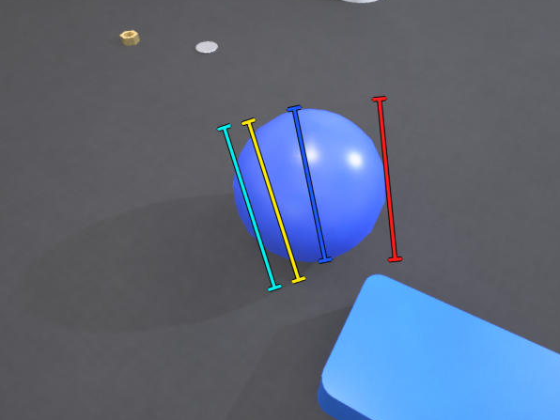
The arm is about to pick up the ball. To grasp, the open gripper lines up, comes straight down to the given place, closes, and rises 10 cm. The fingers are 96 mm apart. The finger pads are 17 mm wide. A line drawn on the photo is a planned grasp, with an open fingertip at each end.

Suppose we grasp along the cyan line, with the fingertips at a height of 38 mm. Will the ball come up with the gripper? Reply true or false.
false
